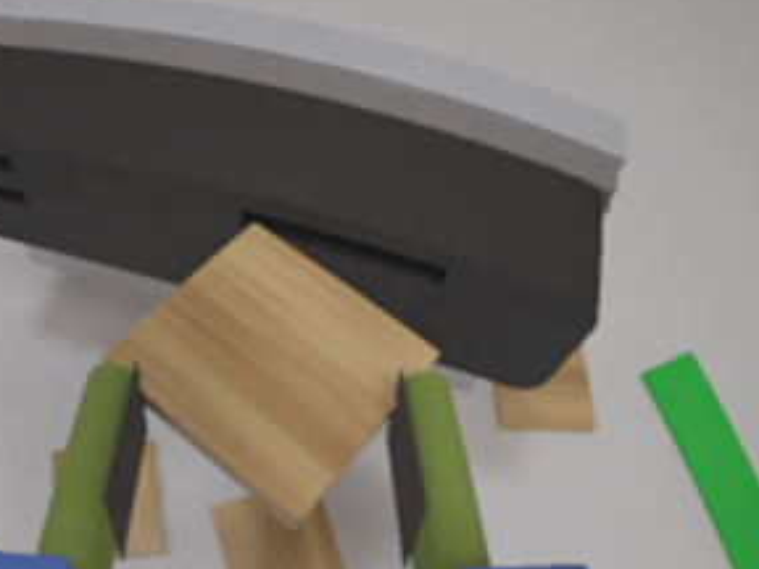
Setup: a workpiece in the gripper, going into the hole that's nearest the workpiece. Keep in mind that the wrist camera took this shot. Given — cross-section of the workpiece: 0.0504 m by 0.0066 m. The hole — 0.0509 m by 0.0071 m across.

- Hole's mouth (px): (342, 246)
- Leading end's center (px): (341, 292)
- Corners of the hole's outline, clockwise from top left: (241, 208), (448, 269), (441, 285), (241, 226)
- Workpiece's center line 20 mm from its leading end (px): (283, 350)
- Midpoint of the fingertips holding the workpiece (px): (267, 400)
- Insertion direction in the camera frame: [0.32, -0.87, 0.36]
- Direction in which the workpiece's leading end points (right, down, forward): [0.65, -0.67, 0.35]
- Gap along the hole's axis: 15.8 mm
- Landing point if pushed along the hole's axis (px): (359, 238)
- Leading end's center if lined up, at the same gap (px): (324, 299)
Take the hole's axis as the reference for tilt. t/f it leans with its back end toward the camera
true
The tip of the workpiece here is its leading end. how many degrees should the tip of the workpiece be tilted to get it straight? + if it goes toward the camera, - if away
+3°
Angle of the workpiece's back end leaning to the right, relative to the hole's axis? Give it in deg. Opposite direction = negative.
-22
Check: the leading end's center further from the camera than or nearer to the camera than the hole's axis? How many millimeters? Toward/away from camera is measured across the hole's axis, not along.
5.0 mm nearer
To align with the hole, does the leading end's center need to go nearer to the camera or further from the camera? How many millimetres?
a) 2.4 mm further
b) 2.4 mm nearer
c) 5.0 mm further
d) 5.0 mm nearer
c
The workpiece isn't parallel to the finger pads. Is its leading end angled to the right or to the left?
Right
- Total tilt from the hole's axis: 22°
